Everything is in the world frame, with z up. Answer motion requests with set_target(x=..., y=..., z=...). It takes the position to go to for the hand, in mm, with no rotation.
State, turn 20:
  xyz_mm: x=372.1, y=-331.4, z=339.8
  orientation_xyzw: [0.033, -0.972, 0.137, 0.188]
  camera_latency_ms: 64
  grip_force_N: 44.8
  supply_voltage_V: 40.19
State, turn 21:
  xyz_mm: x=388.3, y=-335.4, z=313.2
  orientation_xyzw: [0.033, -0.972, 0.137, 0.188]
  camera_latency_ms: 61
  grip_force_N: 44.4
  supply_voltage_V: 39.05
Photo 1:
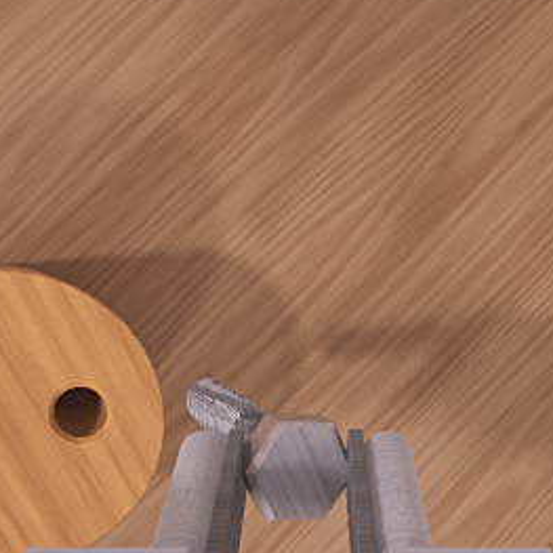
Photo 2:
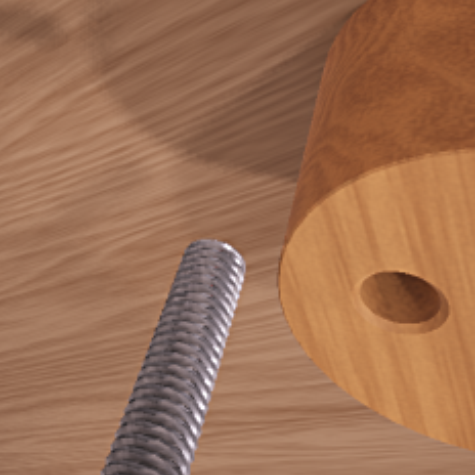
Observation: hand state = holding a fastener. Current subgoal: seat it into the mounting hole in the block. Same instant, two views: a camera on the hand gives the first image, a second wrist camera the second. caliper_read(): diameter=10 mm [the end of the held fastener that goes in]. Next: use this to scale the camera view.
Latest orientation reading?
[0.033, -0.972, 0.137, 0.188]
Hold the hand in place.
set_target(x=388.3, y=-335.4, z=313.2)
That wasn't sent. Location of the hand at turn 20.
x=372.1, y=-331.4, z=339.8
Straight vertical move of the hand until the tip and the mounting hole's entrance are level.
set_target(x=388.3, y=-335.4, z=312.1)
